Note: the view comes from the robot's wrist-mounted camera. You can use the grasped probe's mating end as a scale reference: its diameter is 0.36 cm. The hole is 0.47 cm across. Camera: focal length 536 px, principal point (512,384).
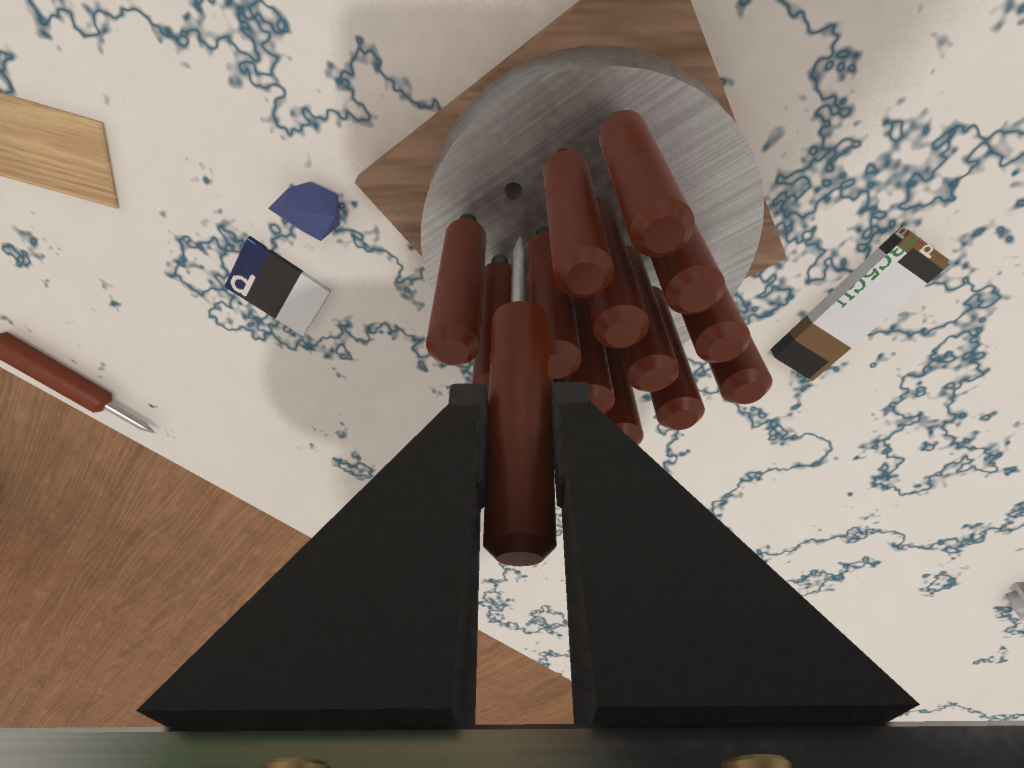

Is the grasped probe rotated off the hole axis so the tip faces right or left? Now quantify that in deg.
right, 1 degree

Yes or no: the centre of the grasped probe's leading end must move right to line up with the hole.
no

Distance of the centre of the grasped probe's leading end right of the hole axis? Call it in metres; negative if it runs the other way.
0.001

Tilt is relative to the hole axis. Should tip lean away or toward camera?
away

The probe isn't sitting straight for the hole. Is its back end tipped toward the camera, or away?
Away

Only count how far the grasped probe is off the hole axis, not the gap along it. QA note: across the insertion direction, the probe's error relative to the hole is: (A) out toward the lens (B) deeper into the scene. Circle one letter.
A
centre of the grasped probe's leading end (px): (520,237)
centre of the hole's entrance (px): (513,191)
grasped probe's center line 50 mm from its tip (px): (519,442)
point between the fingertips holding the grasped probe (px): (519,398)
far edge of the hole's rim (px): (513,199)
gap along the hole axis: 0.028 m
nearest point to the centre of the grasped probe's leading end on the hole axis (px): (513,248)
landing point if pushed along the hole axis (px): (518,181)
